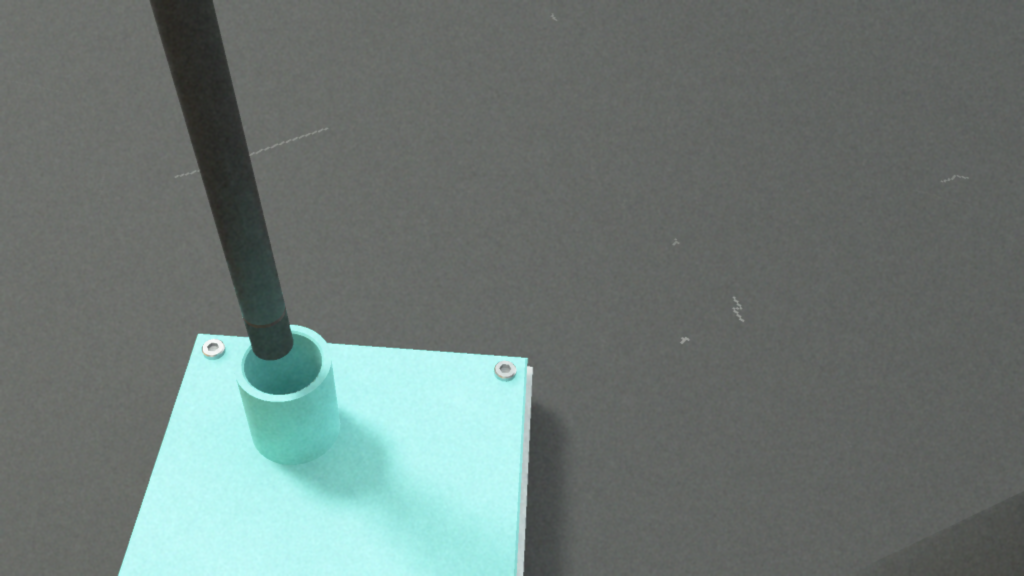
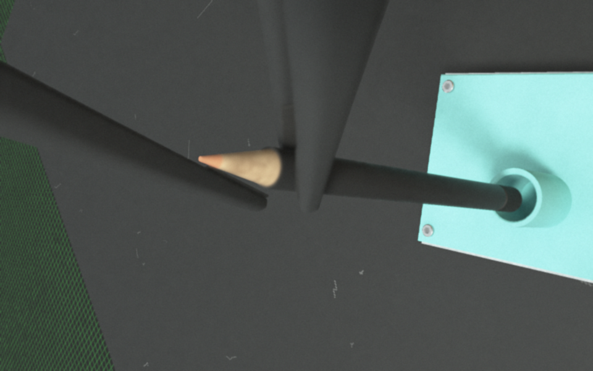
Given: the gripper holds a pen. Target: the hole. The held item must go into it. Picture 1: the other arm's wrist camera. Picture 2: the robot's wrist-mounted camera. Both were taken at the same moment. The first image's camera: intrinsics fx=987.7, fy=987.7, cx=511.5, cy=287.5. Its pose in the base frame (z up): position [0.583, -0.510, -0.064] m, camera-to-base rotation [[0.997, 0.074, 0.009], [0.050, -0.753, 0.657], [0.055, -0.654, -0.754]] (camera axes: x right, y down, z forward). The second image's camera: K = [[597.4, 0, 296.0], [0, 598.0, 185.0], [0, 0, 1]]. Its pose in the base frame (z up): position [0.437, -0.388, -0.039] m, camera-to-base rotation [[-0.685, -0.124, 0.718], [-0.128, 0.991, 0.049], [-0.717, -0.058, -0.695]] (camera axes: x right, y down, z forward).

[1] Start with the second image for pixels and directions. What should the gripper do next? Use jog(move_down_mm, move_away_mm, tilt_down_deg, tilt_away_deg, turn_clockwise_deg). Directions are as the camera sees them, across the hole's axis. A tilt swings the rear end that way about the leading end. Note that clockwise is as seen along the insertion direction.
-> jog(-0.8, 1.6, 1, 2, 0)
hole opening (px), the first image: [282, 362]
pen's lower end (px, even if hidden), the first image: [273, 346]
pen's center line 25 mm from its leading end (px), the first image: [253, 270]
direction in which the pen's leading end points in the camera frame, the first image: [-0.03, 0.64, 0.77]
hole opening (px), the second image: [512, 197]
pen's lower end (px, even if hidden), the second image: [510, 199]
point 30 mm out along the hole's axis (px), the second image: [468, 193]
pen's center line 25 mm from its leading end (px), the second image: [476, 195]
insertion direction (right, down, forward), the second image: [0.72, 0.06, 0.69]
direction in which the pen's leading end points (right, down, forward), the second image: [0.70, 0.07, 0.71]
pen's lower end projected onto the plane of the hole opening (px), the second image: [516, 200]
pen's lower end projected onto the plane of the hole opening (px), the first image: [276, 359]
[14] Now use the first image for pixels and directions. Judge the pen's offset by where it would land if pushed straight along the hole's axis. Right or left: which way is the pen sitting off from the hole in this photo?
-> left
